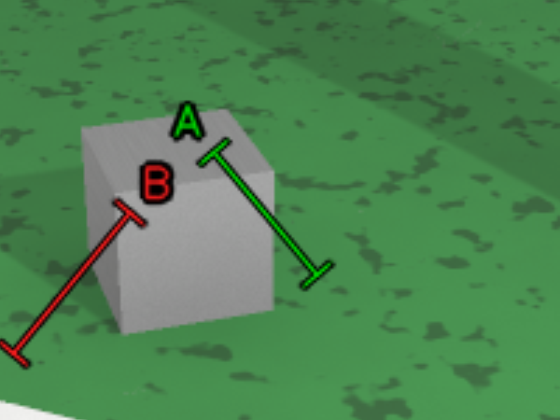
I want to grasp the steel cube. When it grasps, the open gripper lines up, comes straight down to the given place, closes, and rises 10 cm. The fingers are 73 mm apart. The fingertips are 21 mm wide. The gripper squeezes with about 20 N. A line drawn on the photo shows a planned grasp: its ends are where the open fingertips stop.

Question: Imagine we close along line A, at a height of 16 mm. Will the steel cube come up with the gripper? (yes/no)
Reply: yes
